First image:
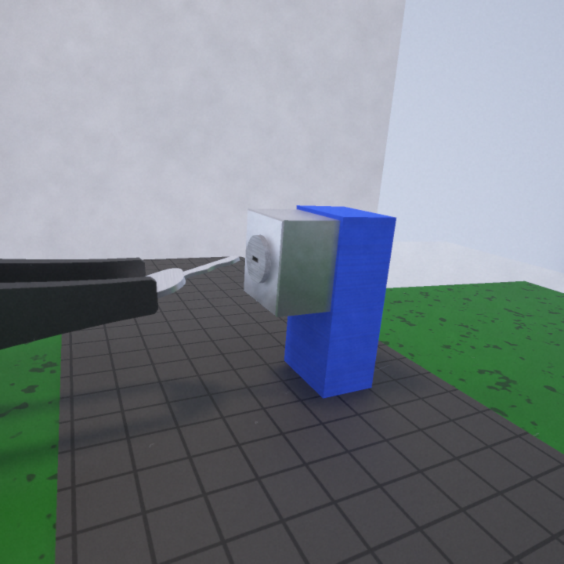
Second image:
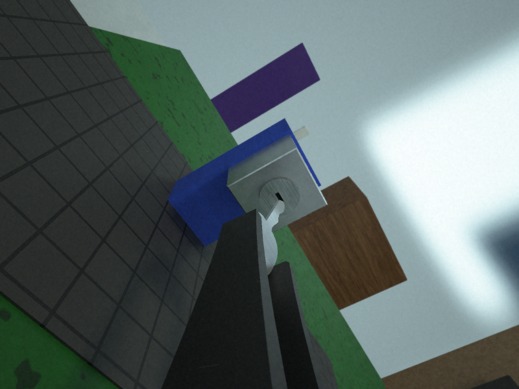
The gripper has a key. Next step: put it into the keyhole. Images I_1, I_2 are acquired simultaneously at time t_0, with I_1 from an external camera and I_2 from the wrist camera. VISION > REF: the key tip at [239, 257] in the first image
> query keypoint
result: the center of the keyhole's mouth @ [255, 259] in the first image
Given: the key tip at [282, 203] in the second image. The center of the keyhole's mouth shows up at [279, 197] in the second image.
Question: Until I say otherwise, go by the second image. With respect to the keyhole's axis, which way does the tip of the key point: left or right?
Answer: right
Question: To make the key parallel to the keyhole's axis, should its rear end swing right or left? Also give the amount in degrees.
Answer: right, 21.3 degrees
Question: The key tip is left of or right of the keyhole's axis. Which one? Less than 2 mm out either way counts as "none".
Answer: none
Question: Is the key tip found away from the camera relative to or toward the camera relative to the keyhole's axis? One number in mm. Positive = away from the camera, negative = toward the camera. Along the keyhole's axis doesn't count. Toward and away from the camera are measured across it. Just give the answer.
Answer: -0.5
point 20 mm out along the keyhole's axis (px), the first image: [216, 260]
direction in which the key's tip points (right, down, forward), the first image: [0.93, -0.32, 0.17]
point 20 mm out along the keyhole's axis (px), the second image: [283, 214]
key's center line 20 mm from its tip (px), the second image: [271, 220]
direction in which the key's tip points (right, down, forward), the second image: [0.33, -0.41, 0.85]
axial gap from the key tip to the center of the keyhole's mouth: 8.5 mm
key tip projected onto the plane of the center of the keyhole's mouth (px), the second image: [280, 196]
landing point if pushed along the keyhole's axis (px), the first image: [255, 257]
